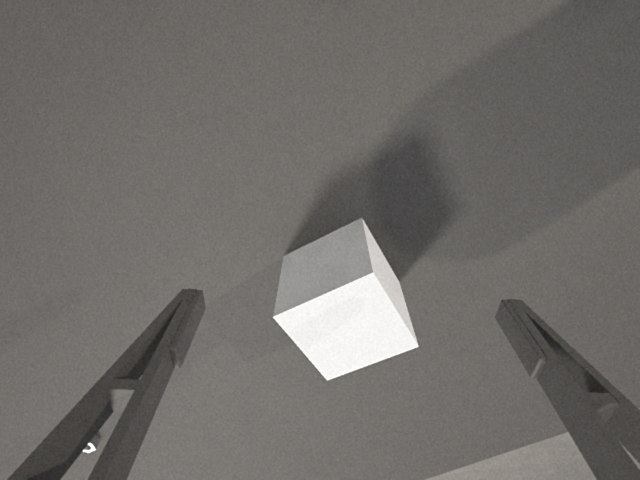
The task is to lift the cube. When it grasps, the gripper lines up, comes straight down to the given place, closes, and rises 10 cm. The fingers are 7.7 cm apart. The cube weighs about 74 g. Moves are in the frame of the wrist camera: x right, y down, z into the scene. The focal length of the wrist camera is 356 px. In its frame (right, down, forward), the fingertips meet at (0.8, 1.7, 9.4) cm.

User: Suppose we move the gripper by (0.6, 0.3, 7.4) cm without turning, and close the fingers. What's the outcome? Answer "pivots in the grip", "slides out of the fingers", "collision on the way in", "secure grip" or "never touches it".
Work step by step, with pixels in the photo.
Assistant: Open fingertips: (269, 278) and (432, 284)
Their height above the table: 1.4 cm
Way in: clear.
The fingers overlap it by 2.9 cm from their tips.
Width at the pads: 5.2 cm
Once gripped, the pads press on it about 25° from head-on.
Weight: about 74 g
Center of mass: (344, 297), 0.5 cm horizontally from the middle of where it's gripped
The pads can hold that.
Answer: secure grip

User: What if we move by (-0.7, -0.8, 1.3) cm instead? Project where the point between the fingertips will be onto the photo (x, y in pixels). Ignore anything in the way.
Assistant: (323, 267)

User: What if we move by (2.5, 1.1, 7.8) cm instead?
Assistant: (389, 296)

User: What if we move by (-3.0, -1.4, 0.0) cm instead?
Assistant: (237, 251)

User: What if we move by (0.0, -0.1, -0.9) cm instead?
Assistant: (355, 305)

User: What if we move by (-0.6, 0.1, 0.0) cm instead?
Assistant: (328, 306)

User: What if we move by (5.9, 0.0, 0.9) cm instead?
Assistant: (552, 297)

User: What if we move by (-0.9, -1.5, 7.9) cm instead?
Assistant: (319, 244)
